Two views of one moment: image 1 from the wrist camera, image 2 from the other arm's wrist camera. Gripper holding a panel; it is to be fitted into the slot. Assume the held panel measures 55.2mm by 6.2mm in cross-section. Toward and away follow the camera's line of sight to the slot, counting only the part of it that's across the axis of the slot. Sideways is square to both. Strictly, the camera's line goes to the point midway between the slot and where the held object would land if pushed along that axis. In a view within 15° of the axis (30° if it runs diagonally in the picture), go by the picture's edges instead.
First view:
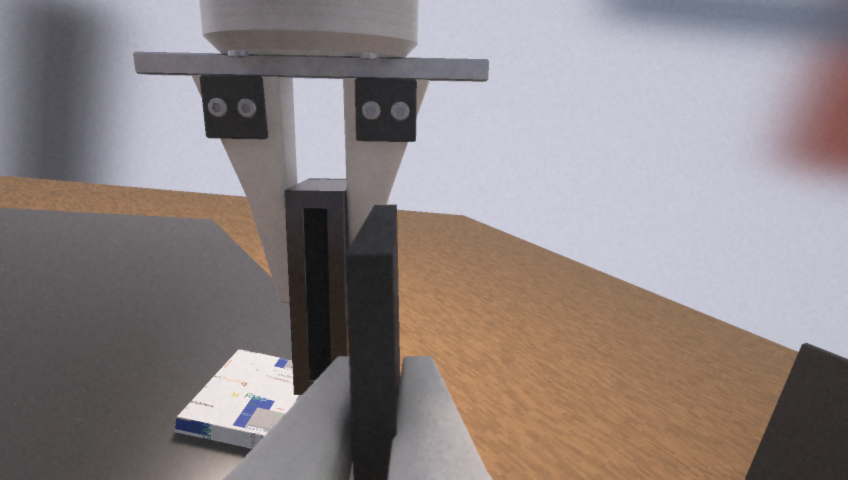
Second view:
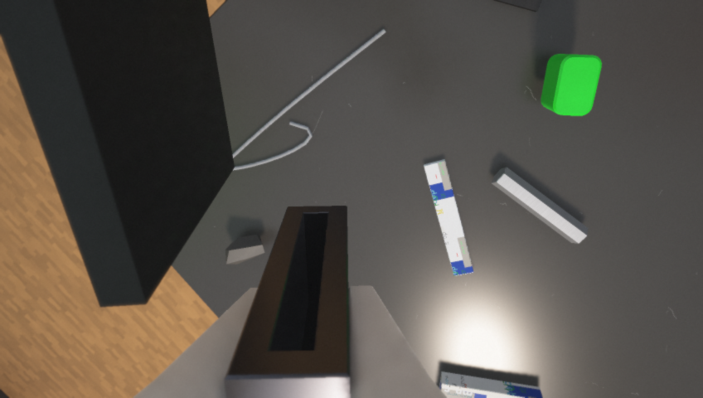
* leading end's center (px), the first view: [387, 302]
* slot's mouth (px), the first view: [317, 298]
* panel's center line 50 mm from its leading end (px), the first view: [380, 379]
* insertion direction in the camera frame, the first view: [-0.01, -0.23, 0.97]
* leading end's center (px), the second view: [188, 216]
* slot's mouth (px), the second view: [307, 260]
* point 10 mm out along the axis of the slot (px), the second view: [305, 218]
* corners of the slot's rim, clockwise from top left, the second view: [303, 212], [328, 212], [313, 349], [269, 350]
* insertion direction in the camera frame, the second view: [0.01, 0.94, 0.34]
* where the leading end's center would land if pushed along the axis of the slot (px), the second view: [197, 271]
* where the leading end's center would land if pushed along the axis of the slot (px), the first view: [390, 288]
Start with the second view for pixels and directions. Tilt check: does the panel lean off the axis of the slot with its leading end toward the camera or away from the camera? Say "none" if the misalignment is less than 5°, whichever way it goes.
none
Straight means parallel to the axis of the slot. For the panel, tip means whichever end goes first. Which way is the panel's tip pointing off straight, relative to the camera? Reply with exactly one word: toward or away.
away
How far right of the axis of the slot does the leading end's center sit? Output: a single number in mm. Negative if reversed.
-22.6
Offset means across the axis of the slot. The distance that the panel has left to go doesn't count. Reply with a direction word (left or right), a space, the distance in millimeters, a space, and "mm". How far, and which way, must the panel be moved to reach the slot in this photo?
right 22.6 mm
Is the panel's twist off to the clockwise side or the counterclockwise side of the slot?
counterclockwise
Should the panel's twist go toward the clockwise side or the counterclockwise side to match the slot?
clockwise
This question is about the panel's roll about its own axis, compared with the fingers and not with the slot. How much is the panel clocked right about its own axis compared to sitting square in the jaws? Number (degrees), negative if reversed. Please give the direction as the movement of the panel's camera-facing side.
0
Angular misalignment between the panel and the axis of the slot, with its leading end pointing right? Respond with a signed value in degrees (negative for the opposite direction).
3
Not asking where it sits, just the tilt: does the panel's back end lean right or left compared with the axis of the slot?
left
